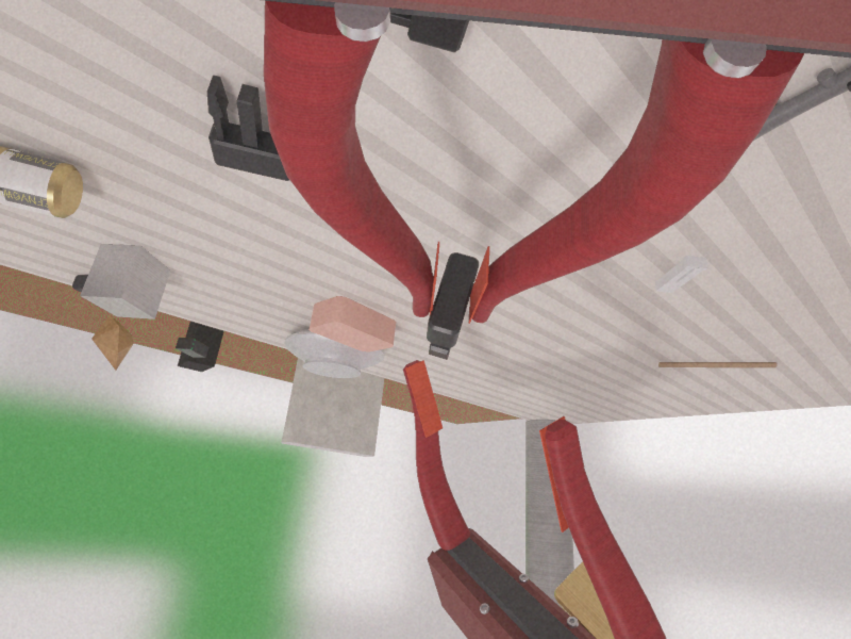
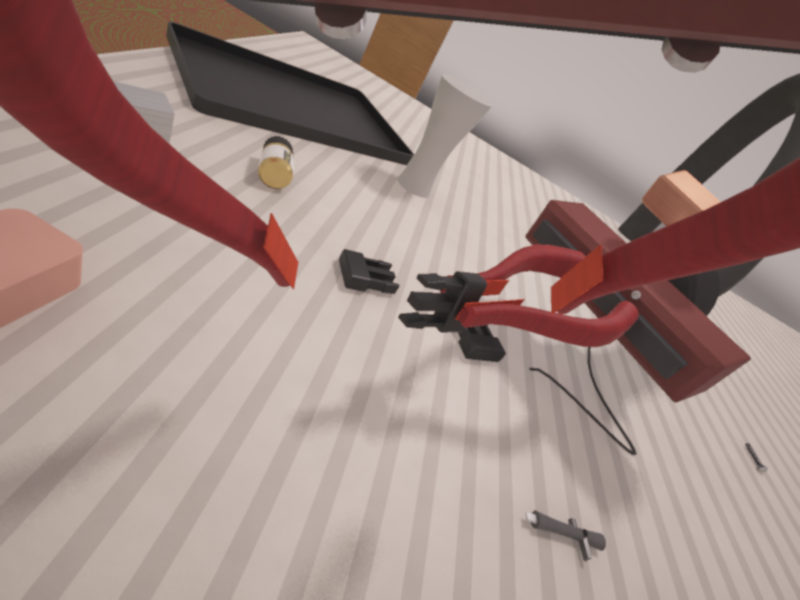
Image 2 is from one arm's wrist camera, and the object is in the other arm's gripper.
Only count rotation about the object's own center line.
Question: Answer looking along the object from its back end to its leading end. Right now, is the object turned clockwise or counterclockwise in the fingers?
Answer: clockwise
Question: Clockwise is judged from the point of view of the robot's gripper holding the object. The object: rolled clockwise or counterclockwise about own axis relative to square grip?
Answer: clockwise
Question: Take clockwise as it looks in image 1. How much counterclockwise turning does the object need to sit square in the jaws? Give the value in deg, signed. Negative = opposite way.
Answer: 12
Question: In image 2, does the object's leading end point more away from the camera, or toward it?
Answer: toward
